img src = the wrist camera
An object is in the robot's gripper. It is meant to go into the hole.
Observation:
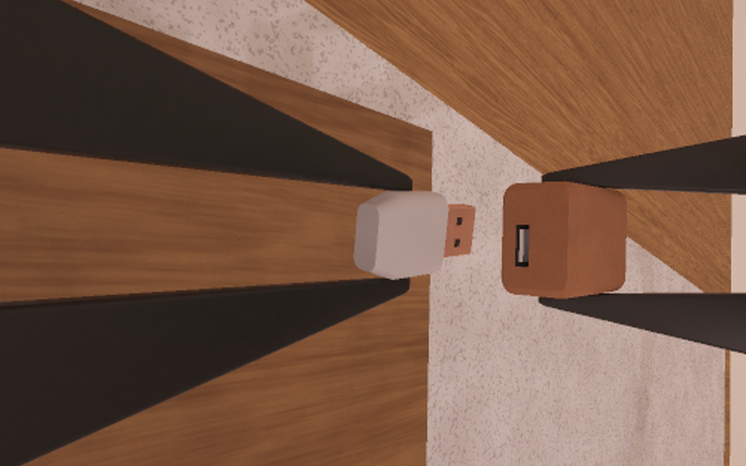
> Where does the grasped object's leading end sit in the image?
(467, 228)

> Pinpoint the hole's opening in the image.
(522, 245)

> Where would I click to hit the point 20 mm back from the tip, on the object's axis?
(406, 234)

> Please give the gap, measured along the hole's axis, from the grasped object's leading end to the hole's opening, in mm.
26.4

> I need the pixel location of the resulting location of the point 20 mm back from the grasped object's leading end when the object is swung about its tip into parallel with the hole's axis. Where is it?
(408, 226)

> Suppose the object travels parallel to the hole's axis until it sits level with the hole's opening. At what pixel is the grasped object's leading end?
(526, 231)

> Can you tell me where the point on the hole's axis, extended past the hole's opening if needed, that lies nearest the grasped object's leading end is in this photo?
(462, 245)

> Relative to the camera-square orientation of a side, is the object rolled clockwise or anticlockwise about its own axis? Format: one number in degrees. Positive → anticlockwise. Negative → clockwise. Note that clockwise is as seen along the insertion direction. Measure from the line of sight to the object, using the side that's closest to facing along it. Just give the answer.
-15

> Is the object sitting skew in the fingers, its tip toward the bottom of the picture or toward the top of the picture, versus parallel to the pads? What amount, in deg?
5° up

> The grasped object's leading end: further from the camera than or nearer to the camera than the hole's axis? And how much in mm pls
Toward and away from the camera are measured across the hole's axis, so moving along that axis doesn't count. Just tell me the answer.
1.5 mm nearer

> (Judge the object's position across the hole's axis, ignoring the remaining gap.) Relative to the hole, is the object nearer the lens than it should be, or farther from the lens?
Nearer

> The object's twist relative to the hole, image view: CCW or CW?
CW

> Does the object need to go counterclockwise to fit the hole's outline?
Yes

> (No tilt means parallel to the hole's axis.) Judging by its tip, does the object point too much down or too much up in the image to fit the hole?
up

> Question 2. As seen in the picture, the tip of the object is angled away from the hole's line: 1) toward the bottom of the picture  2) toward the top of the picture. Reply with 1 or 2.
2

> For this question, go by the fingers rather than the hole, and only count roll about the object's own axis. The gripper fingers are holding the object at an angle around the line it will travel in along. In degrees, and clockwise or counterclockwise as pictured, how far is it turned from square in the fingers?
11 degrees, clockwise

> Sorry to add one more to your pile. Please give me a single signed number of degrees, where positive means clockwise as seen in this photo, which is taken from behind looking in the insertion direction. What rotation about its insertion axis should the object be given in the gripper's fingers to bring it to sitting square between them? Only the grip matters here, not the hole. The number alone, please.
-11

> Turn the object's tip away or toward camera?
away

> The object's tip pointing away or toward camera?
toward

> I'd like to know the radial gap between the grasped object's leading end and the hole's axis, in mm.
4.5
